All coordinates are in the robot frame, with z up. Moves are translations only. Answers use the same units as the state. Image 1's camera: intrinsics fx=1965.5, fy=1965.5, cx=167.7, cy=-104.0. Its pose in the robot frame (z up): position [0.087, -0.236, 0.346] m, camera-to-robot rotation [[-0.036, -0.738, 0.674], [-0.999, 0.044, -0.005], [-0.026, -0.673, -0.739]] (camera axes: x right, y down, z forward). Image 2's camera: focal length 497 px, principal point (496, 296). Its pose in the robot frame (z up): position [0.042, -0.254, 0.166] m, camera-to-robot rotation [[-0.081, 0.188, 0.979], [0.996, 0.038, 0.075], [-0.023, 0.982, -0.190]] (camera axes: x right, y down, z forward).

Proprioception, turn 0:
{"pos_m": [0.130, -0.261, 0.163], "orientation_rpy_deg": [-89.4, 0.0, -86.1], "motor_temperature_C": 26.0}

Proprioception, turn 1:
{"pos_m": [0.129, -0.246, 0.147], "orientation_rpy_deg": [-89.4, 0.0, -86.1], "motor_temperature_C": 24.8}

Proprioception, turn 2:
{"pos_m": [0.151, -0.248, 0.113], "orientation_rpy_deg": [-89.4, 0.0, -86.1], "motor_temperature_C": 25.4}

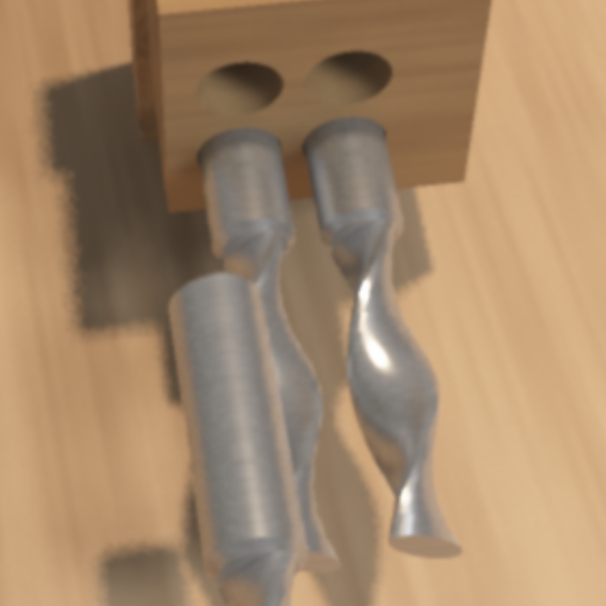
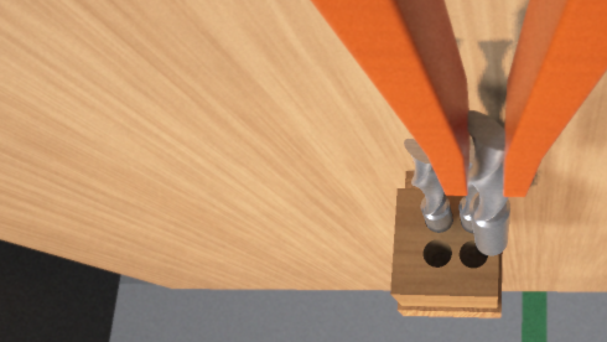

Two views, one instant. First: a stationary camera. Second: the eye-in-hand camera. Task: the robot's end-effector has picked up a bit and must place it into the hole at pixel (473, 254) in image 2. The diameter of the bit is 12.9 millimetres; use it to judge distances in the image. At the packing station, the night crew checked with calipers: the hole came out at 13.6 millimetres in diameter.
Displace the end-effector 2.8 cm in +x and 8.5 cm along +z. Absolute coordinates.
[0.179, -0.248, 0.198]
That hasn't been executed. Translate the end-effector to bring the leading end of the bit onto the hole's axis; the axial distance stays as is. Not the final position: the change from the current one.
[0.001, -0.008, -0.005]
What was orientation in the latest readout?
[-89.4, 0.0, -86.1]
